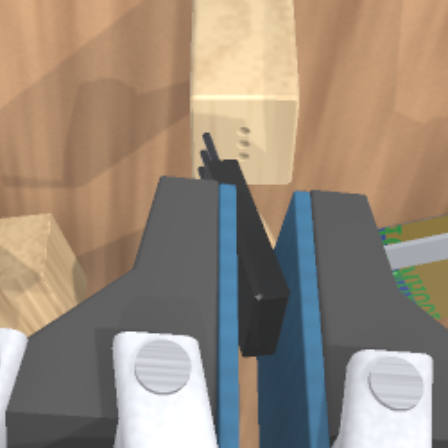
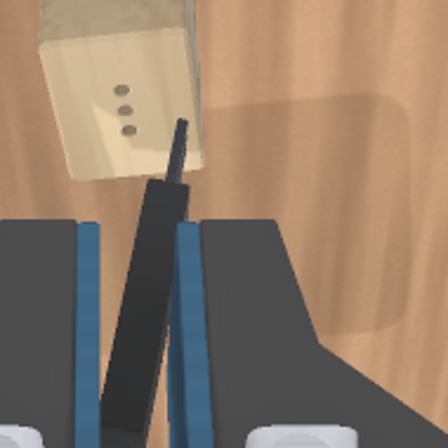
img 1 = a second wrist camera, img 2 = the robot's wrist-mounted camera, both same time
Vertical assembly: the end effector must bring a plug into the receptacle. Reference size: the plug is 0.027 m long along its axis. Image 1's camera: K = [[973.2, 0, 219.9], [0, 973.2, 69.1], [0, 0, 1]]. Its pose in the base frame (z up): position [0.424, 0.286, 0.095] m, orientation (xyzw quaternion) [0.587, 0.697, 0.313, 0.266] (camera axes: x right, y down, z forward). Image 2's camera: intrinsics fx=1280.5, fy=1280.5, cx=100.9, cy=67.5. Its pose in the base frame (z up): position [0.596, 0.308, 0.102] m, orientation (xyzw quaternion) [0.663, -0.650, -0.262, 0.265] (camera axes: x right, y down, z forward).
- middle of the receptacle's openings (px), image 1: (243,144)
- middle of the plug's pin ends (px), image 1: (203,152)
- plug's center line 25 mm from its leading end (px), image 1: (260,311)
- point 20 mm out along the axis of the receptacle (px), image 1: (245,293)
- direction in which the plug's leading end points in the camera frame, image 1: [-0.24, -0.55, 0.80]
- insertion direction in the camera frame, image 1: [0.00, -0.75, 0.66]
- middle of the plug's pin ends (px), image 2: (182,135)
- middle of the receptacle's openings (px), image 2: (125,111)
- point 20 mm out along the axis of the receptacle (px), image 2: (128,299)
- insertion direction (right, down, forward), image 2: [0.00, -0.69, 0.72]
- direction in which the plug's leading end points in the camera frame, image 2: [0.21, -0.84, 0.50]
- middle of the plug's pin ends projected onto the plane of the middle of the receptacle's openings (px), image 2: (181,116)
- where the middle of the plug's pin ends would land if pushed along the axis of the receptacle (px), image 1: (204,137)
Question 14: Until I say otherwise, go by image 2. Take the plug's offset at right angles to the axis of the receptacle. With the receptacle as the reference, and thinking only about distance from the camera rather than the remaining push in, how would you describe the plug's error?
Further from the camera than the target
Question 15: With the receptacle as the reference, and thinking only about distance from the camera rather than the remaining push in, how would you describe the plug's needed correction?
Closer to the camera
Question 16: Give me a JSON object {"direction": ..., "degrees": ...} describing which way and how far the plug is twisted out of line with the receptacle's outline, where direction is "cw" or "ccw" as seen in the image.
{"direction": "cw", "degrees": 8.4}
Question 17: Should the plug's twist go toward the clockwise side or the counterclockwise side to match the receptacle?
counterclockwise
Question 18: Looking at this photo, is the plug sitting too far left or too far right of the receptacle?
It's sitting too far right.
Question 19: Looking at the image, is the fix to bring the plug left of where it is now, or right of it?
The fix is to bring it left.
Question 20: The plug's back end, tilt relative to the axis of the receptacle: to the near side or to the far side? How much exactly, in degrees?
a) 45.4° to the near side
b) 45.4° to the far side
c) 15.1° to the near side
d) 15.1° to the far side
d
